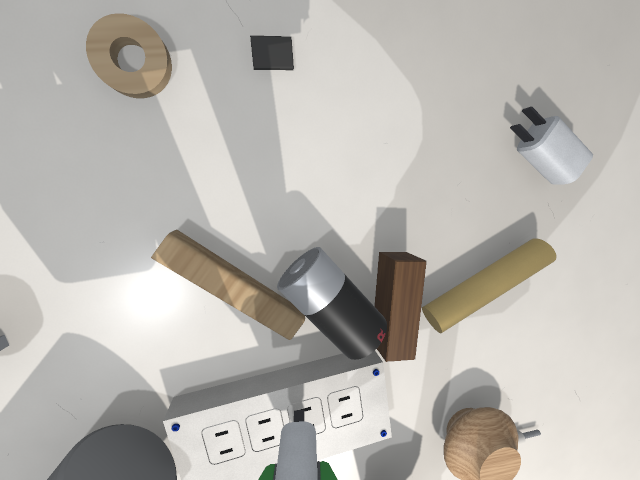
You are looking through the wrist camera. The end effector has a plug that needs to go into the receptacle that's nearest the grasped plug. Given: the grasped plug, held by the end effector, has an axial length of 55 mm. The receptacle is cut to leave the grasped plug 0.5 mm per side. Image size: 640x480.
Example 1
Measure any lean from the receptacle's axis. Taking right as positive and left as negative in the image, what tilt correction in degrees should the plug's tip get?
-8°

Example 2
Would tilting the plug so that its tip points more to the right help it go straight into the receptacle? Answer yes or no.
no

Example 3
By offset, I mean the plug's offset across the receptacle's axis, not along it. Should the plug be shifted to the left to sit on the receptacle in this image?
No

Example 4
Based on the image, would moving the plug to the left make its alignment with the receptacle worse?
Yes

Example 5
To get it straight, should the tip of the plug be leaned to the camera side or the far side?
Lean it 6° to the camera side.

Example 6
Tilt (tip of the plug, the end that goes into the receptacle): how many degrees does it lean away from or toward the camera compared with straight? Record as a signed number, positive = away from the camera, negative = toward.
6°

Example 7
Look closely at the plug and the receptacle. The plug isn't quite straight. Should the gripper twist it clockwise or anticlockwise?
anticlockwise

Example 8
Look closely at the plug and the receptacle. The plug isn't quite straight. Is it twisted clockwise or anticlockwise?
clockwise
